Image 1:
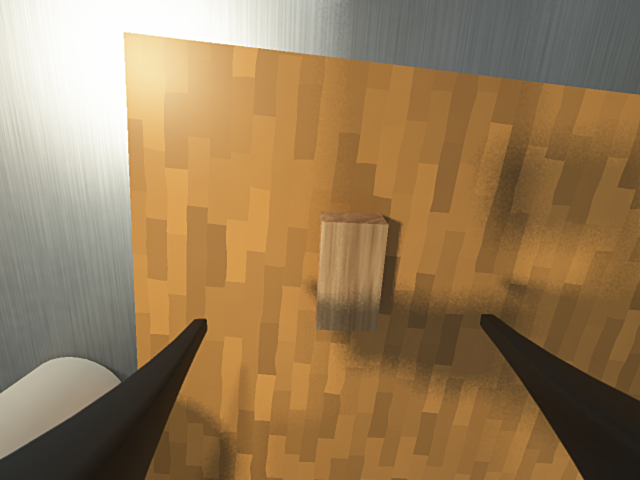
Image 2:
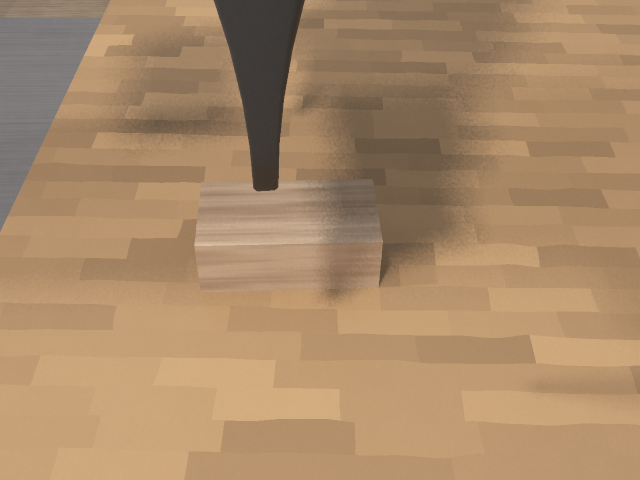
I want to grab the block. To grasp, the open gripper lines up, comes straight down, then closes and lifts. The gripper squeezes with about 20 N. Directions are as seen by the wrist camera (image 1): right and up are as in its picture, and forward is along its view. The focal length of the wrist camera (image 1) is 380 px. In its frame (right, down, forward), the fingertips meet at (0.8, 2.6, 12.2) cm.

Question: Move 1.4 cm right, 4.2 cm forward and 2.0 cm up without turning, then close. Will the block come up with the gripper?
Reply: No

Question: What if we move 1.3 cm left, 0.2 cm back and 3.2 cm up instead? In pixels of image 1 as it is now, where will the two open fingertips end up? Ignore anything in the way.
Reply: (164, 223) and (441, 219)

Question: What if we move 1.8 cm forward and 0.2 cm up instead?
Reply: (221, 308) and (459, 304)

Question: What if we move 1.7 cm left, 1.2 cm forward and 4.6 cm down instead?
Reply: (168, 447) and (418, 442)

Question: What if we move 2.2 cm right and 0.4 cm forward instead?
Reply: (275, 321) and (540, 317)
